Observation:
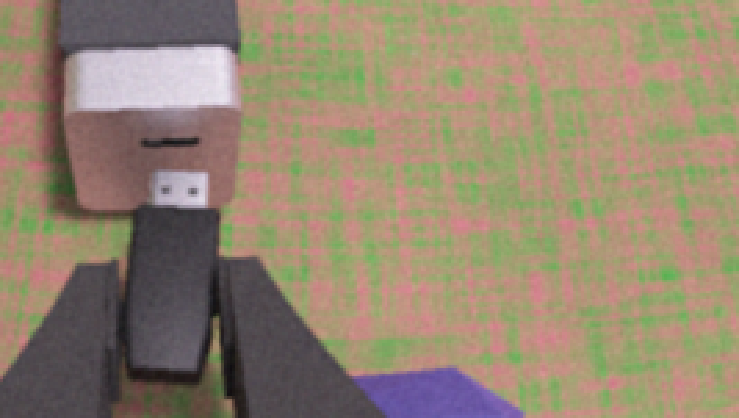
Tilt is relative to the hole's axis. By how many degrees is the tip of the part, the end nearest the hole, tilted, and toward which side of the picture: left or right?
6° to the right
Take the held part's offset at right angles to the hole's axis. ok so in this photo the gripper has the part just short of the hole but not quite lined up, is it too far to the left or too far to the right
too far to the right
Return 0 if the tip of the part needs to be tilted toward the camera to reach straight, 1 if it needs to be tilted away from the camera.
0
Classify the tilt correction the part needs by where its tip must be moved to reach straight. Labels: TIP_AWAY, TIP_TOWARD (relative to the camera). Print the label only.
TIP_TOWARD
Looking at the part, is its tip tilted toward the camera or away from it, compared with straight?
away
